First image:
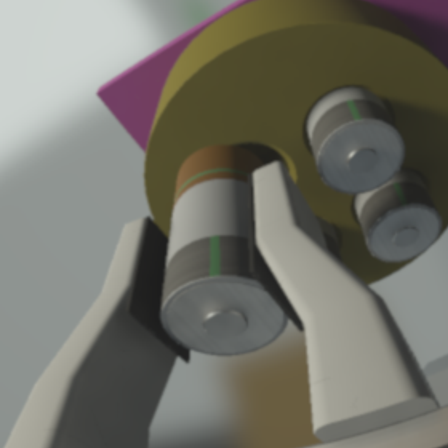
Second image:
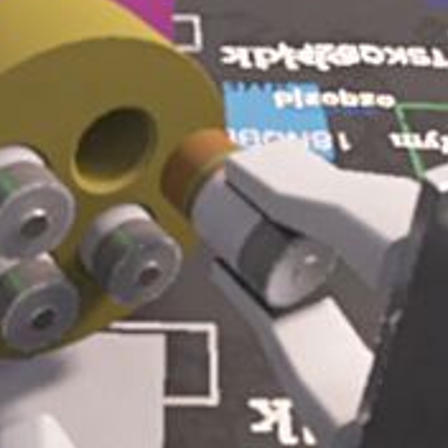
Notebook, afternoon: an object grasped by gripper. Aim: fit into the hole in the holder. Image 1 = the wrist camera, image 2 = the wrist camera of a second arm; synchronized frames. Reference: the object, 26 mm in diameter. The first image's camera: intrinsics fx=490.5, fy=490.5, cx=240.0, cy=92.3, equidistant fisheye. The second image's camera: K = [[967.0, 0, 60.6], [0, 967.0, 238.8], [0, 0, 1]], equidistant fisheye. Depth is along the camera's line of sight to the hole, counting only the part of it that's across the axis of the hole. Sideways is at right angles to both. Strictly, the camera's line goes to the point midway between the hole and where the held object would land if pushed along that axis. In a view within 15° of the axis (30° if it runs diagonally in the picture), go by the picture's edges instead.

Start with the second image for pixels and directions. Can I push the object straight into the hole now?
Not yet. Tilt the object's back end 3° towards the camera, pivoting on its leading end. Shift the object 12.7 mm down in the image and 9.1 mm towards the camera. Then guide it straight in.
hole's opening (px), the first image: (250, 179)
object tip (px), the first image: (223, 183)
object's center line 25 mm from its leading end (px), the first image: (224, 241)
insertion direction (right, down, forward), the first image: [-0.01, -0.45, 0.90]
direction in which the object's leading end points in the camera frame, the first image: [-0.04, -0.40, 0.91]
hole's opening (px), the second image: (115, 150)
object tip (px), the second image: (194, 166)
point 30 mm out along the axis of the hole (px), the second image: (170, 203)
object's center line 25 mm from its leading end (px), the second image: (246, 215)
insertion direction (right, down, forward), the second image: [-0.47, -0.56, 0.68]
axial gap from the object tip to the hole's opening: 19.4 mm
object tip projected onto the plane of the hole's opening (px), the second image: (159, 134)
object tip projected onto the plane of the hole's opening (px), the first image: (224, 146)
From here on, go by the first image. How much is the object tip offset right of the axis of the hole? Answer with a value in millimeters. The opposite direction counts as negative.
-8.3
